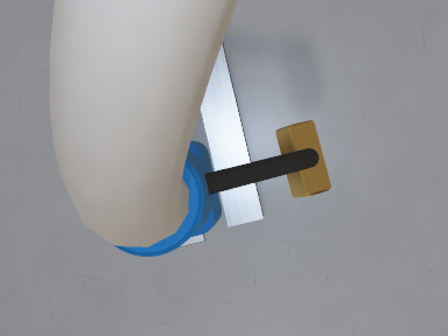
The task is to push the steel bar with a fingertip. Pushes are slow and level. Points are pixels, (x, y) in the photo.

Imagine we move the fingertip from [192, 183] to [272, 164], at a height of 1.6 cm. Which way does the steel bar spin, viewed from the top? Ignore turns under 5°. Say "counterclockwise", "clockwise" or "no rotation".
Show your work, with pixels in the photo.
In the photo, it goes mostly right.
The center of mass is at [224, 127].
The push's line passes below the center of mass.
Pushing right, below the center of mass, turns it counterclockwise.
Answer: counterclockwise
